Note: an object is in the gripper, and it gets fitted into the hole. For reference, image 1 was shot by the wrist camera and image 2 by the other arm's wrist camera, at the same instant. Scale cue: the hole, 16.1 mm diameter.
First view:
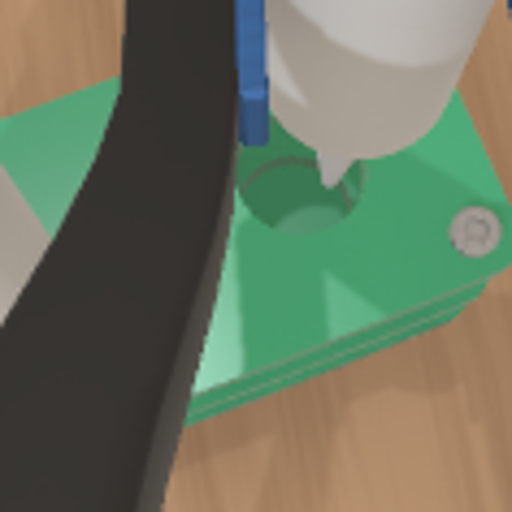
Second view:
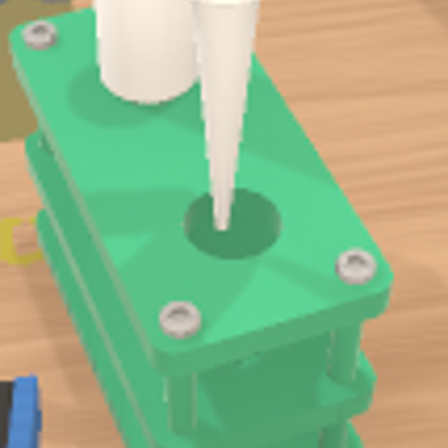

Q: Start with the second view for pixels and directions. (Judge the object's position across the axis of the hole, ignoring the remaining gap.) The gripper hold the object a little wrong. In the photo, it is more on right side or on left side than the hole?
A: Left side

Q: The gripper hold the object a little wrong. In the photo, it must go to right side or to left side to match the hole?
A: Right side

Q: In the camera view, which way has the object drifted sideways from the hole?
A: To the left

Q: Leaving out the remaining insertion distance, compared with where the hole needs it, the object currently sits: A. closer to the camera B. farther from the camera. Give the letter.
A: A
